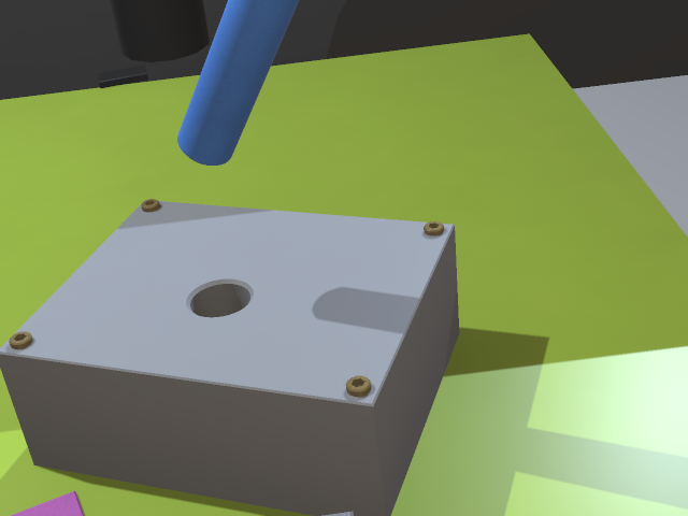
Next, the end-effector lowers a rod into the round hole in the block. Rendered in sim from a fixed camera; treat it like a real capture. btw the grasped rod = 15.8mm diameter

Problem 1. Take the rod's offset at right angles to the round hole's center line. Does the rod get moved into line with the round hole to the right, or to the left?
left
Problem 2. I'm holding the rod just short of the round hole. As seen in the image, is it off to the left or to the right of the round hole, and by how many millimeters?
To the right, 3 mm
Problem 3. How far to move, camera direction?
2 mm toward the camera.
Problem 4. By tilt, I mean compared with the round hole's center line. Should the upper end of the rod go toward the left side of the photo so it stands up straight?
Yes
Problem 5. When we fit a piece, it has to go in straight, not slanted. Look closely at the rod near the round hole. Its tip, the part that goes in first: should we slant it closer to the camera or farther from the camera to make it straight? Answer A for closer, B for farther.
A
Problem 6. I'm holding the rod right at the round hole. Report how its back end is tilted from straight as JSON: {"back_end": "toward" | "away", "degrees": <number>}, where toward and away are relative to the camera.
{"back_end": "toward", "degrees": 21.0}
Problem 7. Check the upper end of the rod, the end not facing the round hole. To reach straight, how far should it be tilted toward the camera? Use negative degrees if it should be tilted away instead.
-21.0°
